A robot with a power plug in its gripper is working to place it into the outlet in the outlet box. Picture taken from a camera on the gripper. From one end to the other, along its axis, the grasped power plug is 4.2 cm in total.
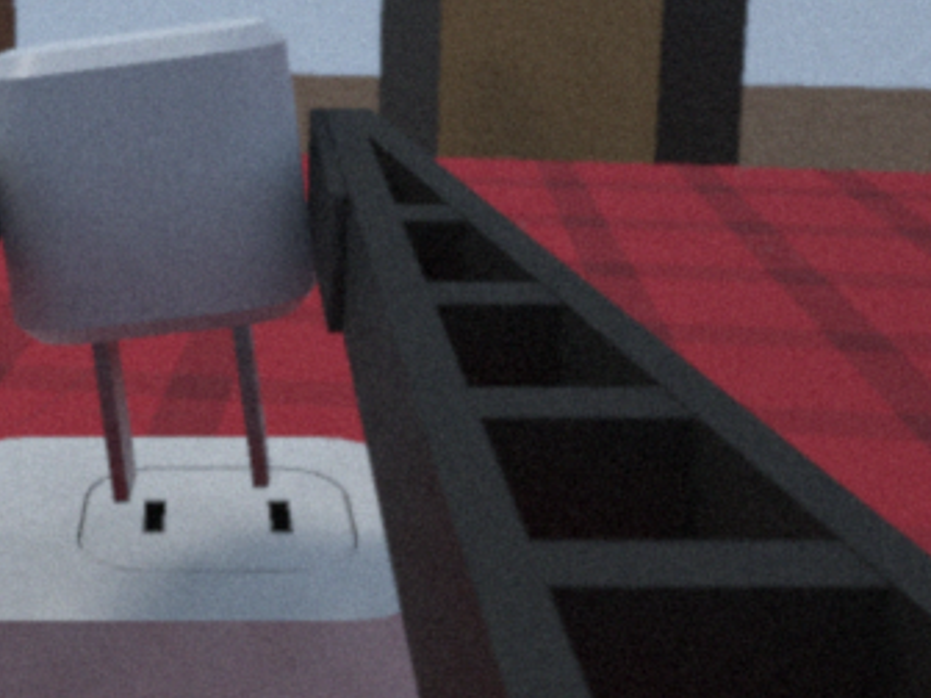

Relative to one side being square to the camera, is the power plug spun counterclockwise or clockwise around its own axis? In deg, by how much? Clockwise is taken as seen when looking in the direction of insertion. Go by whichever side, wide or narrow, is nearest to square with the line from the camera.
Clockwise, 7 deg
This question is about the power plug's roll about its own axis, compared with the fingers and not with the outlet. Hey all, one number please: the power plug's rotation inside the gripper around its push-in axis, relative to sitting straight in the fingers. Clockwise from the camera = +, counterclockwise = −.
3°
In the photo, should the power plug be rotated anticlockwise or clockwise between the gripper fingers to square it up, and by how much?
It should be rotated 3° anticlockwise between the fingers.
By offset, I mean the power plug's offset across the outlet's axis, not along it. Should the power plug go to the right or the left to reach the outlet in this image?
The right
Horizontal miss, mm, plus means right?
-2.3 mm
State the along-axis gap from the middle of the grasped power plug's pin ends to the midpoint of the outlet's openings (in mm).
8.5 mm
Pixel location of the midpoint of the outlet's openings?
(217, 515)
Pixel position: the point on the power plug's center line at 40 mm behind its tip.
(135, 56)
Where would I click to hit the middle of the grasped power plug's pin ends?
(193, 484)
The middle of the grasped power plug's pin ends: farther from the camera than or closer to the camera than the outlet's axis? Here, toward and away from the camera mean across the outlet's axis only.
Closer
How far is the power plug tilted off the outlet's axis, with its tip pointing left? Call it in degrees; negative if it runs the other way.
-8
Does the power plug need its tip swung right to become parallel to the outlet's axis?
No
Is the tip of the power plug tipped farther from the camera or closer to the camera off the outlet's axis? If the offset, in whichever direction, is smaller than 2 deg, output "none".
Closer
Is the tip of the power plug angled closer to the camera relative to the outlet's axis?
Yes
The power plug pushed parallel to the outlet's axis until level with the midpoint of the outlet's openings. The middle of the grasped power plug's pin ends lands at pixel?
(193, 570)
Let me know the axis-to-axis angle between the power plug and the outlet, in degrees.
9 deg
